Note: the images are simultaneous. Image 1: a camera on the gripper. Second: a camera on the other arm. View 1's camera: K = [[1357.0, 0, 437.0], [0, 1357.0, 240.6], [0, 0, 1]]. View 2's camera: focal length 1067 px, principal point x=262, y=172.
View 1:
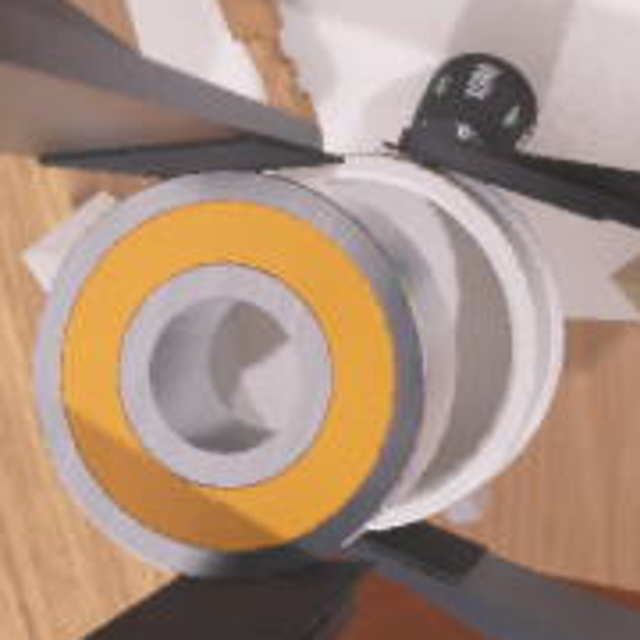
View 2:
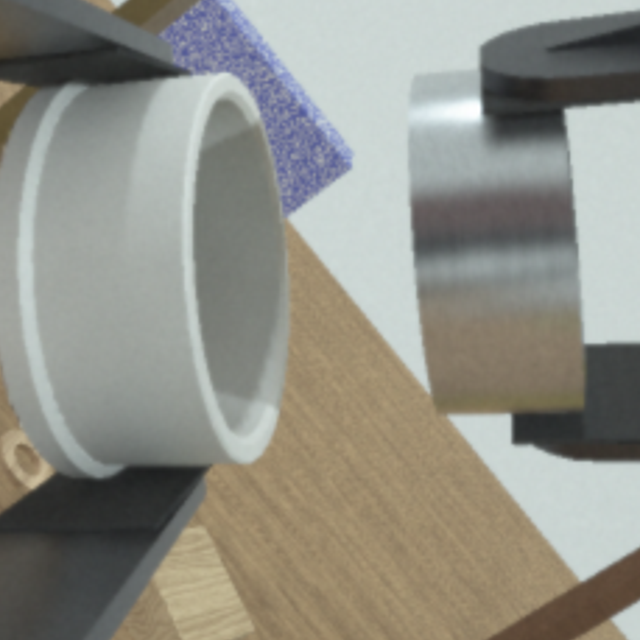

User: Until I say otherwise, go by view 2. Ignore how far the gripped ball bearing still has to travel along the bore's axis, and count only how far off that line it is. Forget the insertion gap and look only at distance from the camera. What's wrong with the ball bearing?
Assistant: Too far from the camera.
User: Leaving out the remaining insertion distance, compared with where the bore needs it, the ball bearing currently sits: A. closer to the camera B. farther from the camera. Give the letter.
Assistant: B
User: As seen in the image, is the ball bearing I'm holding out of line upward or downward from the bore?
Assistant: upward
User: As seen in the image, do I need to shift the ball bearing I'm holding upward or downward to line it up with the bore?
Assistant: downward
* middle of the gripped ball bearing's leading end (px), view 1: x=274, y=360
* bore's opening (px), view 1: x=348, y=342
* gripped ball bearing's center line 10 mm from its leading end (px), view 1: x=248, y=368
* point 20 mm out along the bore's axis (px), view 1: x=308, y=353
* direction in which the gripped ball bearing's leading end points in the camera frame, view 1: [0.19, 0.00, 0.98]
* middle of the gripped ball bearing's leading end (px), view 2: x=429, y=242
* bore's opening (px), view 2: x=246, y=264
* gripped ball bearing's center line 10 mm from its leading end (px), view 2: x=504, y=238
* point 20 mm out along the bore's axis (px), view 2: x=388, y=256
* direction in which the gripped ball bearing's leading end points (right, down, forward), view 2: [-0.97, 0.08, 0.24]
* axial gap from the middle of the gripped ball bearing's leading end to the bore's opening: 25.5 mm
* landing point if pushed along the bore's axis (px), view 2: x=250, y=253
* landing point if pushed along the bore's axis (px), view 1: x=329, y=344
